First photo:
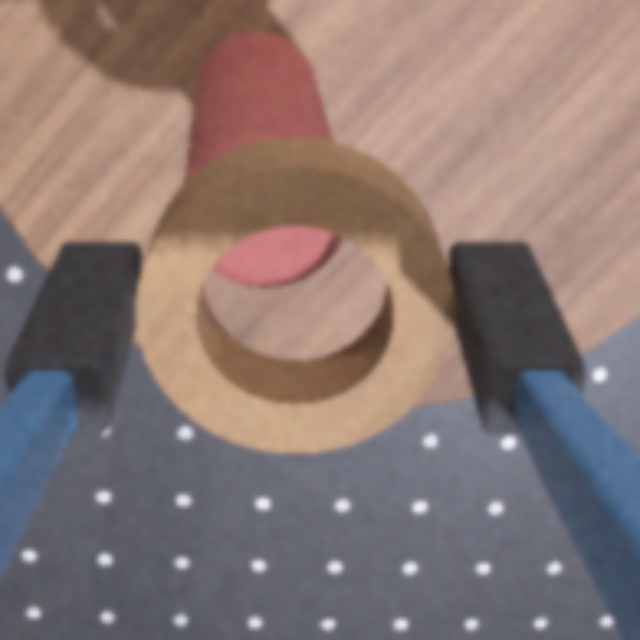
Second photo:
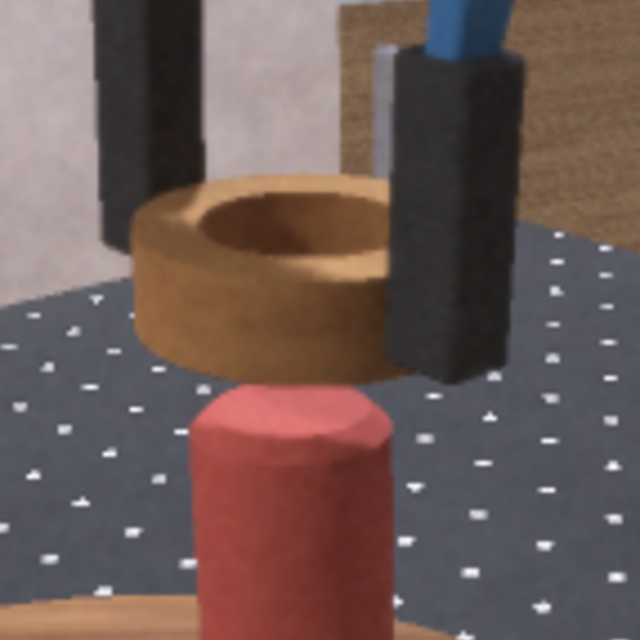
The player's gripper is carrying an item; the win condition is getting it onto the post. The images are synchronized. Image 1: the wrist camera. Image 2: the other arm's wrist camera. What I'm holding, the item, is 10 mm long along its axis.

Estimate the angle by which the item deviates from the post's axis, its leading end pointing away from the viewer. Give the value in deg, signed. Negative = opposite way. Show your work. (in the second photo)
Leading end at [304, 324]
10 mm back along its center line: [305, 221]
If it were straight, that would be at [301, 220]
The difference has a component of 1.2 px toward the viewer
At about 2.94 px/mm, that's 1.2 / 2.94 = 0.4 mm
Its back end leans asin(0.4 / 10) = 2° that way, so its leading end points away from the viewer
Answer: 2

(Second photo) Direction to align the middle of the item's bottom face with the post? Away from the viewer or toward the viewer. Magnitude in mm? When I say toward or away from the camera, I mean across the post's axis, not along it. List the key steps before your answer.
The second photo: leading end at [304, 324], post at [290, 407]
The first photo: leading end at [295, 278], post at [266, 217]
Let g be the gap along the axis, d the offset away from the second photo's camera, and s the offset to the right in the second photo
s ≈ 1.5 mm
In the second photo it looks 7.7 mm out along the axis: 0.94 g + 0.35 d = 7.7
In the first photo it looks 2.6 mm across the axis (right is positive): 0.71 d - 0.71 s = 2.6
Solving: g = 6.3 mm, d = 5.2 mm
Answer: 5.2 mm toward

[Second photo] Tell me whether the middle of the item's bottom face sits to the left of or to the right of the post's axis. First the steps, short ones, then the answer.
Leading end at [304, 324], post at [290, 407]
Gap along the axis ≈ 6.3 mm
Pushed straight on, it lands at [306, 387]
Its miss has a component of 16.5 px to the right
Scale that way ≈ 10.62 px/mm
Offset = 16.5 / 10.62 = 1.6 mm
Answer: Right

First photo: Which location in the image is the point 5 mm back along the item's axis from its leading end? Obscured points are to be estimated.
[295, 298]

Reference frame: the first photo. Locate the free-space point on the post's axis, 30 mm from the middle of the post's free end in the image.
[276, 342]

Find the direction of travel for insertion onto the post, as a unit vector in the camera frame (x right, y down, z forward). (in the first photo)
[-0.05, -0.44, 0.90]

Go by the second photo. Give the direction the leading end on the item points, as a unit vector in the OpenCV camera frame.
[-0.01, 0.88, 0.47]

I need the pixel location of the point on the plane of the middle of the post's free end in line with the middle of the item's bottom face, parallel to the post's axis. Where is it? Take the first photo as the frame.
[292, 255]
